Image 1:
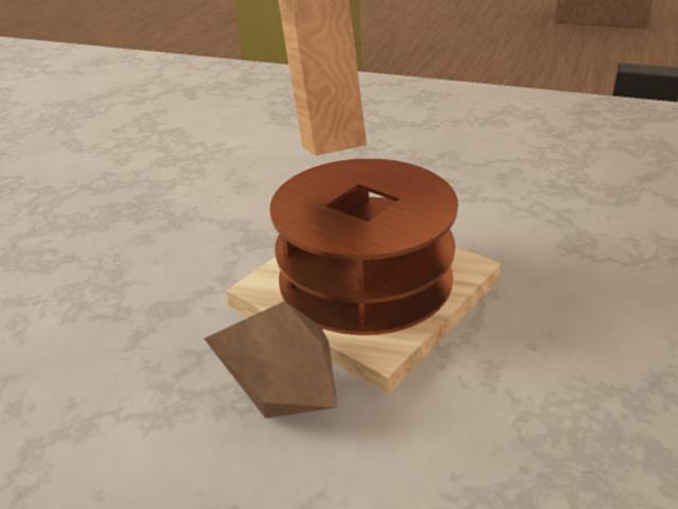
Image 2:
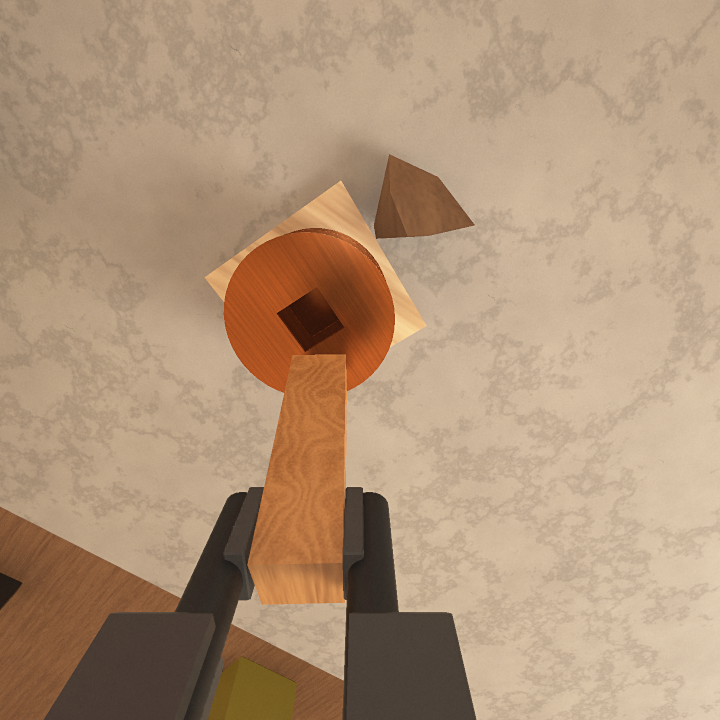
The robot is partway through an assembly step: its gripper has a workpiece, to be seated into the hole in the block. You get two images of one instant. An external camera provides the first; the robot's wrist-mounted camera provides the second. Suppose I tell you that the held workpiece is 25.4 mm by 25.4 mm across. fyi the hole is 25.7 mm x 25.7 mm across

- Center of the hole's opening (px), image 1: (362, 202)
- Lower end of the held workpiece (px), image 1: (333, 146)
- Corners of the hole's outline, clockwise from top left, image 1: (324, 205), (358, 183), (400, 198), (368, 222)
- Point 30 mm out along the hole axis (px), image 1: (361, 144)
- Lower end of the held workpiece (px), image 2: (320, 375)
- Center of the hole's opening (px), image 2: (310, 320)
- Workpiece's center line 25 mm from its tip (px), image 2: (317, 410)
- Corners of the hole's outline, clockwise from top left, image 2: (276, 313), (316, 286), (344, 327), (305, 352)
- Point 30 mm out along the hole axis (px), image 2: (302, 339)
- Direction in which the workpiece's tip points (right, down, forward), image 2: [-0.02, -0.59, 0.81]
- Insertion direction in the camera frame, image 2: [0.00, -0.38, 0.93]
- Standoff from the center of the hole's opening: 21 mm
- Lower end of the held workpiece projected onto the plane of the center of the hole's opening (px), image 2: (324, 359)
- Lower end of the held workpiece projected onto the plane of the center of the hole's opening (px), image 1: (335, 183)
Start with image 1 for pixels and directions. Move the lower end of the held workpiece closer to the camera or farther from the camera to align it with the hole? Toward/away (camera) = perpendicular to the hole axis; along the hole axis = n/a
Closer
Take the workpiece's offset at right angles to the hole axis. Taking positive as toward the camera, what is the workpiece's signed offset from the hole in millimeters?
-19 mm
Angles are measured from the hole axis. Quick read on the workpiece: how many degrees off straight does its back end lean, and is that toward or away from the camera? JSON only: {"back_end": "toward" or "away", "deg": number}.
{"back_end": "away", "deg": 13.2}
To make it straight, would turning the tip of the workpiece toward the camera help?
No
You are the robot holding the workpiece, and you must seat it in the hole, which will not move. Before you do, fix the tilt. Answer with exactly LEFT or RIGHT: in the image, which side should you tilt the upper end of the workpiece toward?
RIGHT
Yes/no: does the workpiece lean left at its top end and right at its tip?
yes
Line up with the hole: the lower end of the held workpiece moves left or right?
Right
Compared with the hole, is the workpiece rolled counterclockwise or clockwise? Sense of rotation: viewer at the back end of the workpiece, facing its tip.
Clockwise
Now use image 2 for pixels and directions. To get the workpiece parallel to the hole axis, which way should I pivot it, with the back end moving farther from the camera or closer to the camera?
Closer
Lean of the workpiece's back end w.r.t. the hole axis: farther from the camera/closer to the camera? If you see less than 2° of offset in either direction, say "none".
Farther
